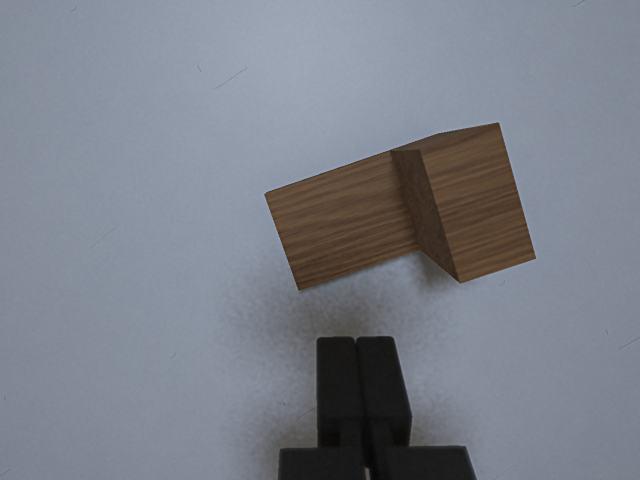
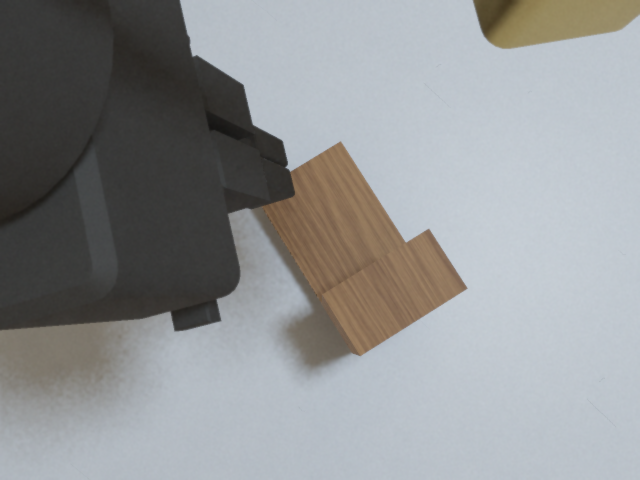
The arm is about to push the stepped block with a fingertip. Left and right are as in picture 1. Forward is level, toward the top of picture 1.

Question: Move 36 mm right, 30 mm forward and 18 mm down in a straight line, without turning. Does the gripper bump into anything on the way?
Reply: No
